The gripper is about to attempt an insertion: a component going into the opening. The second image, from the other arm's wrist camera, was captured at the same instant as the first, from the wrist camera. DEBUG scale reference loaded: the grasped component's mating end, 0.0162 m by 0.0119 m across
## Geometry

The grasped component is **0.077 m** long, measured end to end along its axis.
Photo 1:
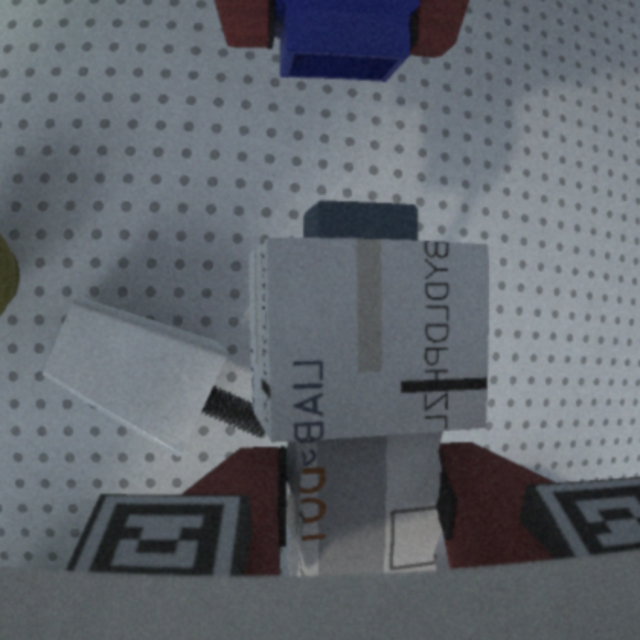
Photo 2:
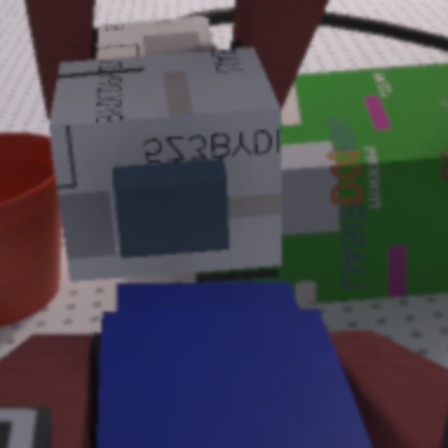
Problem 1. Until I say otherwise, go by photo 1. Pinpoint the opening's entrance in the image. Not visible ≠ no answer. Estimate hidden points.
(341, 67)
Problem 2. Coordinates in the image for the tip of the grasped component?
(358, 207)
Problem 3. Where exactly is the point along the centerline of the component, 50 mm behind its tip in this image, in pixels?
(359, 502)
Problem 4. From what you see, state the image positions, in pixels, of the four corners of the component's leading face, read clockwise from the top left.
(305, 211), (319, 200), (414, 204), (391, 214)
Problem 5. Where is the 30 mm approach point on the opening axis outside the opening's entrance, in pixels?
(341, 234)
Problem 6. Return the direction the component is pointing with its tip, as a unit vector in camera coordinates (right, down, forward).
[-0.01, -0.99, -0.16]
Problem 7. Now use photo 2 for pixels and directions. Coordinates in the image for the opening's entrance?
(200, 339)
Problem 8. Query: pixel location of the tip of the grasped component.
(173, 220)
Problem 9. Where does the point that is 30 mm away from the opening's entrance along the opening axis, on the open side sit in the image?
(184, 235)
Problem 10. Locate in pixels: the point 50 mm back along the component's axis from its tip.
(159, 95)
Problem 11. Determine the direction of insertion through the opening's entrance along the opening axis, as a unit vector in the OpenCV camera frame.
[0.00, 0.41, -0.91]
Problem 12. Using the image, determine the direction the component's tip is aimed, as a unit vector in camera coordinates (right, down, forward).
[0.00, 0.48, -0.88]
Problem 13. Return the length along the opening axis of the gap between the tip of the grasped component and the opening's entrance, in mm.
25.6 mm
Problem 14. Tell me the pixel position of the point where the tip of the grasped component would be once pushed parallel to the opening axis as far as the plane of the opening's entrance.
(184, 307)
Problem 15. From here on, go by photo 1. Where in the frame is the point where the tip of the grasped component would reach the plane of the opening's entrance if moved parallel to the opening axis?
(357, 60)
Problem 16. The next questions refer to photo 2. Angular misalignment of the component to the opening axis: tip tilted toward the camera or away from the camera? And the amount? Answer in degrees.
Away, 5 degrees
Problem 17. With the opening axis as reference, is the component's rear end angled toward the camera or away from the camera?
Toward
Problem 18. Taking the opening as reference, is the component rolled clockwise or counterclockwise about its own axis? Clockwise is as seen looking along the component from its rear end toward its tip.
Clockwise
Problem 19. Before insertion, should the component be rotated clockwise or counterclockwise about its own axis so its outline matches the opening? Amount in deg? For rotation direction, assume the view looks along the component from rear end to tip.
Counterclockwise, 5 degrees
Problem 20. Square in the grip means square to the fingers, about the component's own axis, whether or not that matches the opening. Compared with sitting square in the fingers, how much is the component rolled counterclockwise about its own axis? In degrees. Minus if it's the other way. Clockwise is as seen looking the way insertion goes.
-10
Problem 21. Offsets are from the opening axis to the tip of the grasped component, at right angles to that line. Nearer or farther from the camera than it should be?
nearer
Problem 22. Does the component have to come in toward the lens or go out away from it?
out
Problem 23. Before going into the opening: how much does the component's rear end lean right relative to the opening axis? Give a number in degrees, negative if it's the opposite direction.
1
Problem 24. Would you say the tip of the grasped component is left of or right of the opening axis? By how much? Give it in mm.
Left, 1.3 mm
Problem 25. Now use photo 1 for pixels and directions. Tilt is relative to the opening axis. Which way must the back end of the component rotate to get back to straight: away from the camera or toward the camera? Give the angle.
Away from the camera, 5°
